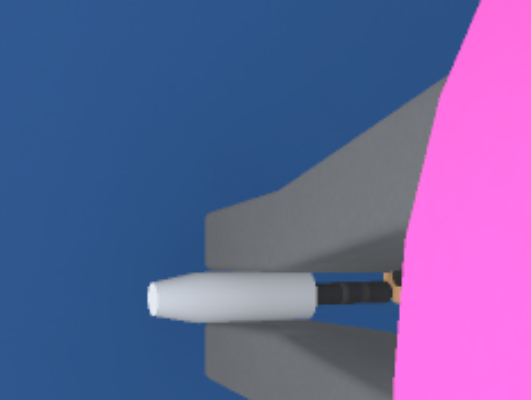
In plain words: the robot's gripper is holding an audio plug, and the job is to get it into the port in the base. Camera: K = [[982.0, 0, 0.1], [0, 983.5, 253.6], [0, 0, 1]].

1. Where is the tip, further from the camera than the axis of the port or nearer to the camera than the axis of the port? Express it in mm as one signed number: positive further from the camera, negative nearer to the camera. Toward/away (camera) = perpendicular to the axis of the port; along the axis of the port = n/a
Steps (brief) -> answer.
Tip at [388, 291], port at [398, 273]
Gap along the axis ≈ 1.4 mm
Pushed straight in, it lands at [397, 291]
Its miss has a component of 2.1 px further from the camera
Scale that way ≈ 3.4 px/mm
Offset = 2.1 / 3.4 = 0.6 mm
Final answer: 0.6
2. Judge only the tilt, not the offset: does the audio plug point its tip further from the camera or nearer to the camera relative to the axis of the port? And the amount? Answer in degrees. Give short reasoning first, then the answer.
If it were straight, the audio plug would be seen about 61° from end-on
It's seen about 60° from end-on
Its tail end leans 61 - 60 = 1° nearer to the camera, so its tip points further from the camera
Final answer: 1 degree further
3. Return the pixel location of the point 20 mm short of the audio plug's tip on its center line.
[268, 295]
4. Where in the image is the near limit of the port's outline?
[405, 273]
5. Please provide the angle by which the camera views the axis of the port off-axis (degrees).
60
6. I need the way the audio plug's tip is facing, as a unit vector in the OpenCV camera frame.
[0.99, -0.02, 0.15]
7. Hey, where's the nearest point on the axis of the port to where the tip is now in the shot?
[390, 273]
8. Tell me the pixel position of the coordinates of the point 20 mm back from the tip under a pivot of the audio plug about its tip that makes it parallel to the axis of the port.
[268, 292]
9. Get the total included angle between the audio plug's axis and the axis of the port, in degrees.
2
